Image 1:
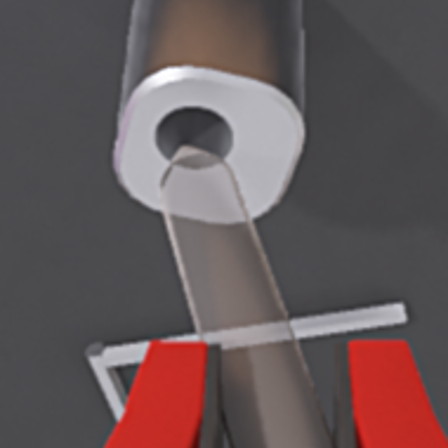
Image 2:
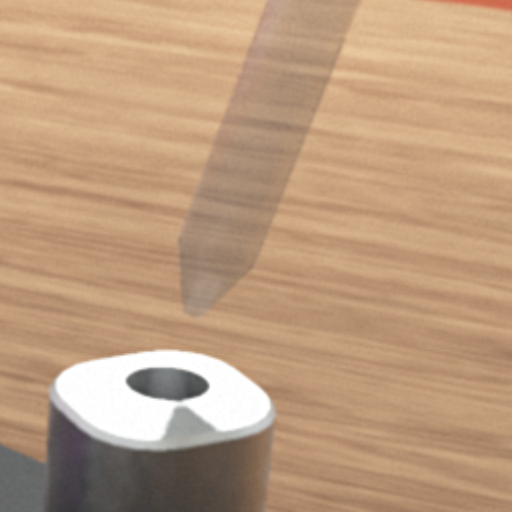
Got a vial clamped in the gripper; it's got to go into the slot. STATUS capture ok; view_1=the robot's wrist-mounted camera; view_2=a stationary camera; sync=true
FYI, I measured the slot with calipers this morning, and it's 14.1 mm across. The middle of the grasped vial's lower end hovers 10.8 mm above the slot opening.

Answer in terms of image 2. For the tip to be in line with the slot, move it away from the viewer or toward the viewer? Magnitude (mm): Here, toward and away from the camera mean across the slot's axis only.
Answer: toward, 4.1 mm

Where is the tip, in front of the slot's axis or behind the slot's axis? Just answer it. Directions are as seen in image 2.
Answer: behind

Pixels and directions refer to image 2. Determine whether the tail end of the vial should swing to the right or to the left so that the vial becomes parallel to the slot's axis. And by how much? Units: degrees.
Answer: left, 15°
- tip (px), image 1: (186, 154)
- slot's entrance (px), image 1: (194, 138)
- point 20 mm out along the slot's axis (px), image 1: (189, 213)
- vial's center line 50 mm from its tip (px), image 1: (242, 326)
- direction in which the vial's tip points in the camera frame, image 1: [-0.21, -0.61, 0.77]
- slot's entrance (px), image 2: (167, 383)
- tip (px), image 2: (192, 312)
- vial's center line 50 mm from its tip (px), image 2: (305, 21)
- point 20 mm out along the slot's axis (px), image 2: (176, 267)
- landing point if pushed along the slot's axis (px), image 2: (187, 374)
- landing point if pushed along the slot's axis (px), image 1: (189, 114)
